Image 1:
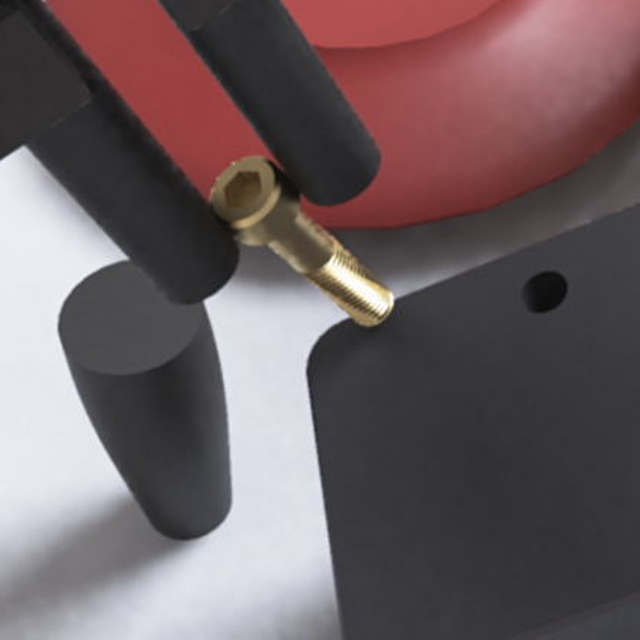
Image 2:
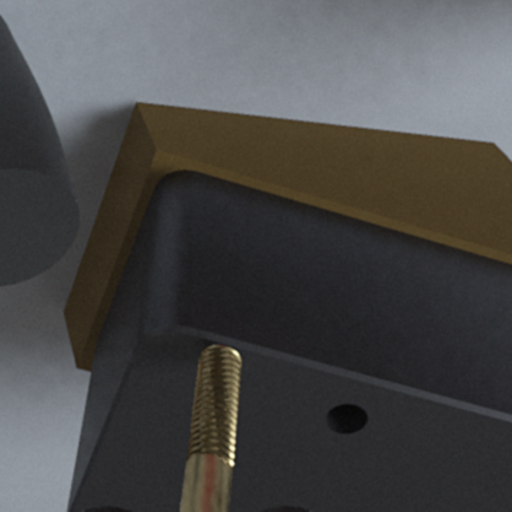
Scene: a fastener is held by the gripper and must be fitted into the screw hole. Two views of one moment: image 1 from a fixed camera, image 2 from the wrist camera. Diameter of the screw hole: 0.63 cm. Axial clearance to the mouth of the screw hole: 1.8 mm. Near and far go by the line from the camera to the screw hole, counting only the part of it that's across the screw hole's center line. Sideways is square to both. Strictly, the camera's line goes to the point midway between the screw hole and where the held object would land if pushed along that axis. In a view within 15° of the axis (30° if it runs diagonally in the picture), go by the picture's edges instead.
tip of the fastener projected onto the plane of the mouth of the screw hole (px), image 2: (220, 349)
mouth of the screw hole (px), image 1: (544, 291)
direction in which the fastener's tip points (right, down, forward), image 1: [0.36, 0.45, 0.82]
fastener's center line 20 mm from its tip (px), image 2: (206, 493)
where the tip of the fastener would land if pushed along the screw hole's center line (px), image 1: (379, 313)
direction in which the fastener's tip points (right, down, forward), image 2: [0.11, -0.51, 0.85]
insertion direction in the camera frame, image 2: [0.02, -0.43, 0.90]
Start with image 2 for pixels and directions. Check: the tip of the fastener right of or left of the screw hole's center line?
left
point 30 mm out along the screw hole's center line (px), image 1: (454, 155)
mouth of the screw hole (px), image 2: (346, 419)
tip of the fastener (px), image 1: (373, 306)
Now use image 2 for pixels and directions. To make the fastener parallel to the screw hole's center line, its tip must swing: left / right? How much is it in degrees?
left, 5°
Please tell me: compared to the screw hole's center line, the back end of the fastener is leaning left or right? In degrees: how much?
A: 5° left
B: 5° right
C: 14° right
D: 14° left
A
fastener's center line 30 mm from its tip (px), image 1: (258, 203)
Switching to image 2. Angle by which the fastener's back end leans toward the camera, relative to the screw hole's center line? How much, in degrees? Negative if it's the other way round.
-5
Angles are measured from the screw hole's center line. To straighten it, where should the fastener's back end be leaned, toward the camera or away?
It should be leaned toward the camera.
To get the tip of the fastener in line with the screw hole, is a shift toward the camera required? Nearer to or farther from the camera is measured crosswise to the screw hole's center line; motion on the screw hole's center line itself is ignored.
no
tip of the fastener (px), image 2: (220, 358)
